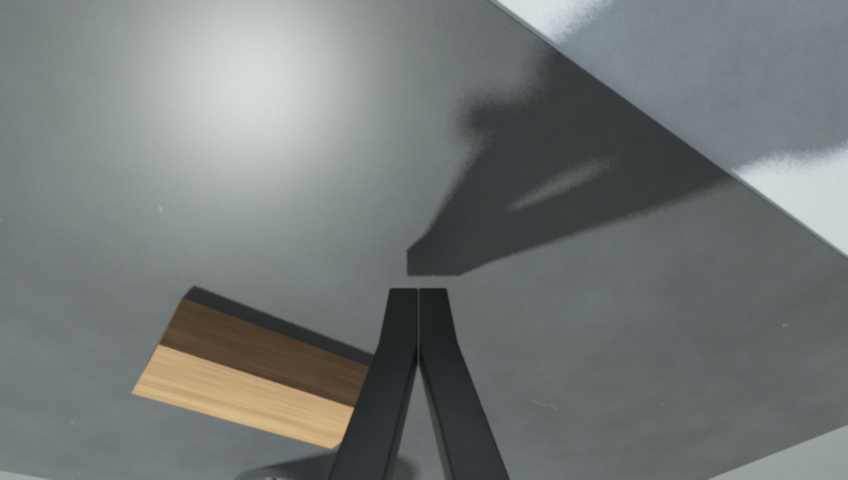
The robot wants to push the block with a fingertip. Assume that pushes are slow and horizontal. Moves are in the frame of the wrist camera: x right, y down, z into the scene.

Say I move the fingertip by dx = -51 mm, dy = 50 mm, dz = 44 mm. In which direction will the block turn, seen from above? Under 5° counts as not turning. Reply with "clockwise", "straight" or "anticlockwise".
clockwise

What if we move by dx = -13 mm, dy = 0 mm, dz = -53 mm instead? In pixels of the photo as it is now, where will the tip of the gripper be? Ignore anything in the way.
(347, 339)

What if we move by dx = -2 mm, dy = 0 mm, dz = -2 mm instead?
(410, 302)
